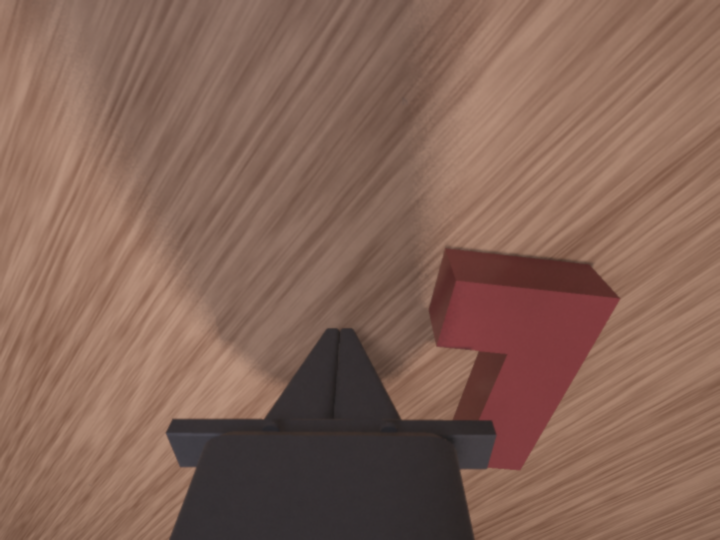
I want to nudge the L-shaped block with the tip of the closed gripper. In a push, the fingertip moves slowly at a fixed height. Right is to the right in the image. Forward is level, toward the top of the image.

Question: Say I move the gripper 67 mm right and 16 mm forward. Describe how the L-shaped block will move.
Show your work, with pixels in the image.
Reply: The push goes from (340, 337) to (511, 307).
In the image, it goes mostly right.
The center of mass is at (509, 360). Projected to the push's height, it's at (507, 354).
The push's line passes above the center of mass.
Pushing right, above the center of mass, turns it clockwise.
Answer: It slides, and turns clockwise by about 35° (seen from above).

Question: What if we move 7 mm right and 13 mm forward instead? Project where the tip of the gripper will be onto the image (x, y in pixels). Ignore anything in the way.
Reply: (358, 314)
